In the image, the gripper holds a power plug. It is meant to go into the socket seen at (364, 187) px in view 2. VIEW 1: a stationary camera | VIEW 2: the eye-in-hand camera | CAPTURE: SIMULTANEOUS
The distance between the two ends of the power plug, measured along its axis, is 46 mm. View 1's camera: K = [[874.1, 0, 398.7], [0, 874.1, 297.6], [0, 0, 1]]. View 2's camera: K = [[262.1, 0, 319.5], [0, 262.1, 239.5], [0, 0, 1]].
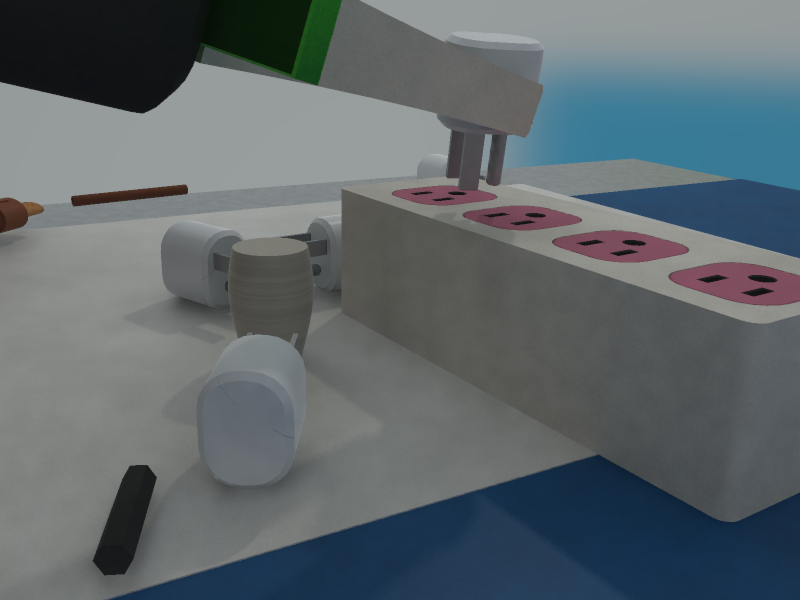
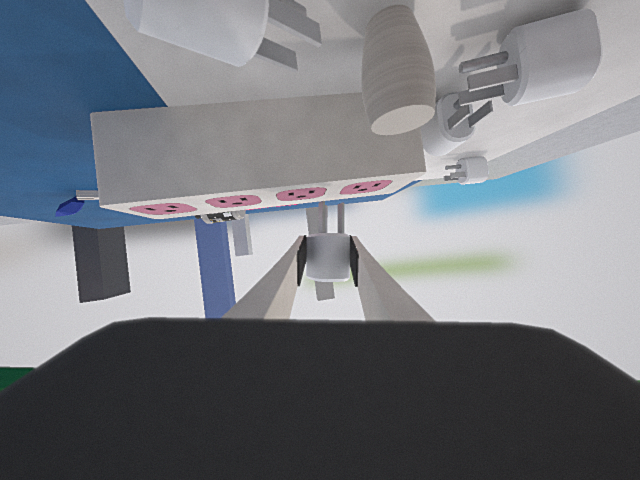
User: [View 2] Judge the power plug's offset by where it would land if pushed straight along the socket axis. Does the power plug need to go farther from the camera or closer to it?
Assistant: Farther from the camera, by 12 mm.

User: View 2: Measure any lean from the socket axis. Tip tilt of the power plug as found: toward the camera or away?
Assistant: As found, the tip is tilted 2° away from the camera.

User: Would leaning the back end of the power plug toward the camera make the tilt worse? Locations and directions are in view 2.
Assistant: Yes

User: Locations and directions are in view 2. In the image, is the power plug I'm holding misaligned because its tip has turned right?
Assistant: Yes

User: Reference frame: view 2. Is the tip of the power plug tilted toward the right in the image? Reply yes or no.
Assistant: yes

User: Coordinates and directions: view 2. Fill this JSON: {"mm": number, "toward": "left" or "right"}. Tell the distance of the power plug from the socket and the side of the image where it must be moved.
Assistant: {"mm": 24, "toward": "right"}
